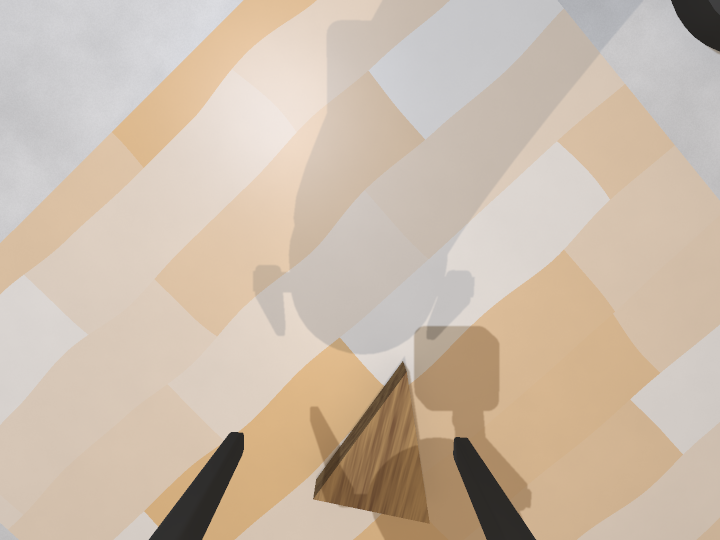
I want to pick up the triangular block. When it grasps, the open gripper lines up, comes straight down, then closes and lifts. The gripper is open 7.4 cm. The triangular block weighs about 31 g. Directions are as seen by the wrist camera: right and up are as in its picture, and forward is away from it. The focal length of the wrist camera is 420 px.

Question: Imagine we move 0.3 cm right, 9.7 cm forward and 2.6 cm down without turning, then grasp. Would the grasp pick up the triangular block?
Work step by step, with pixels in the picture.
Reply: Open fingertips: (294, 419) and (421, 421)
Their height above the table: 0.3 cm
Way in: clear.
The fingers overlap it by 1.5 cm from their tips.
Width at the pads: 2.9 cm
Once gripped, the pads press on it about 20° from head-on.
Weight: about 31 g
Center of mass: (382, 456), 1.9 cm horizontally from the middle of where it's gripped
The pads can hold that.
Answer: Yes

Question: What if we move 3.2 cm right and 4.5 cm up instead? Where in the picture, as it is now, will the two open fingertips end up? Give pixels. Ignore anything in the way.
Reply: (335, 315) and (544, 321)

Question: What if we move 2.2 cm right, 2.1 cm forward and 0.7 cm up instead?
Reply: (312, 404) and (496, 408)

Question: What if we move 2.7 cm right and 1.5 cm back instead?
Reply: (317, 461) and (549, 466)

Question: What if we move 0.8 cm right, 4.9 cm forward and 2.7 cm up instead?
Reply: (290, 342) and (447, 346)

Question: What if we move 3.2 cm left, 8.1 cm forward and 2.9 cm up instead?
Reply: (227, 326) and (362, 330)

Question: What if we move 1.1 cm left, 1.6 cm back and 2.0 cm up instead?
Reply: (195, 400) and (430, 405)

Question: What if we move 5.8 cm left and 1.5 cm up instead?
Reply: (78, 398) and (289, 403)

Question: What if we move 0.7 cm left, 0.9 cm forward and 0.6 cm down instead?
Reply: (232, 448) and (430, 452)
